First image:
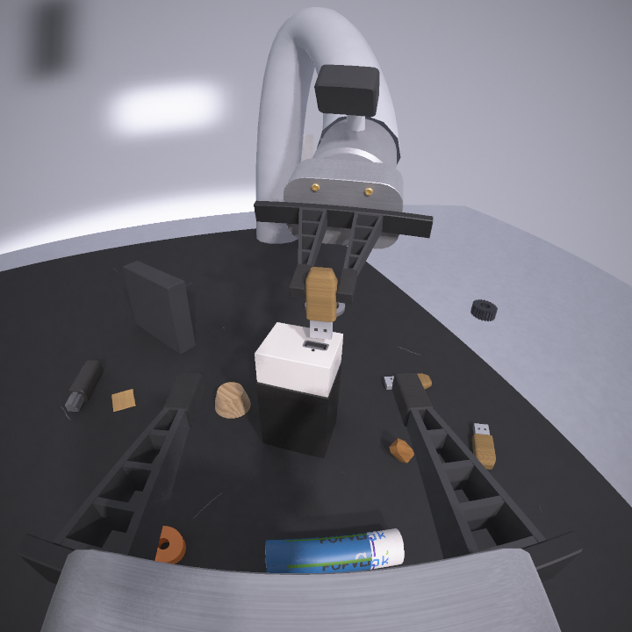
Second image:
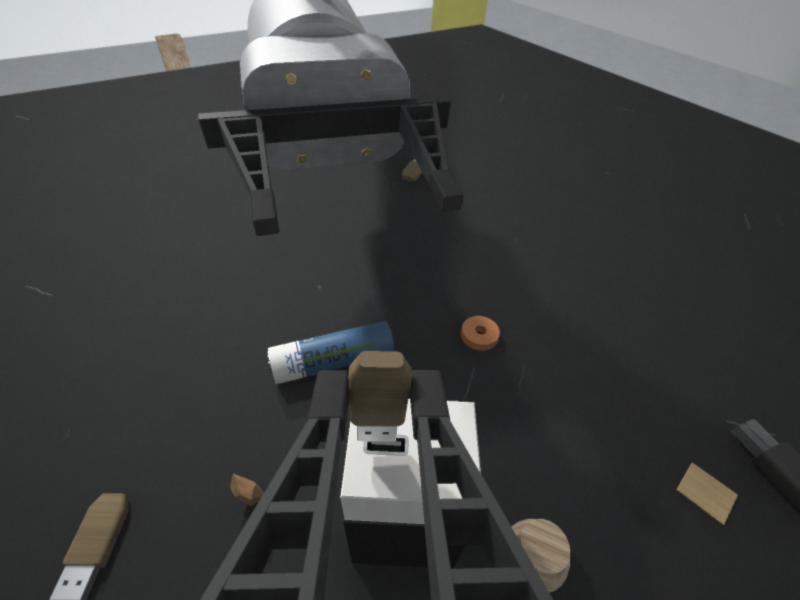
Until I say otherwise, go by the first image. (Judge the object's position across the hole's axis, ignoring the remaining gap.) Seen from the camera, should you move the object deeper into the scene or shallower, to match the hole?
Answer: Deeper
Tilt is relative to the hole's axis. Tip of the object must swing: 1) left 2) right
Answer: 1
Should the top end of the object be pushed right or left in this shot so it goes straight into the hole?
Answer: Right.
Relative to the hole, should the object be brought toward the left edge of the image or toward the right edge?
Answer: It should be brought toward the left edge.
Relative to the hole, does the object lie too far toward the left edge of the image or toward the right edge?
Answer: It lies too far toward the right edge.
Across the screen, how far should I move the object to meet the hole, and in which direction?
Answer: 3.0 mm to the left
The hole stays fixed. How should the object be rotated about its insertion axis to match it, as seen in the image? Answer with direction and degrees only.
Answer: clockwise 4 degrees
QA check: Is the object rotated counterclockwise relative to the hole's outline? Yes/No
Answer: Yes
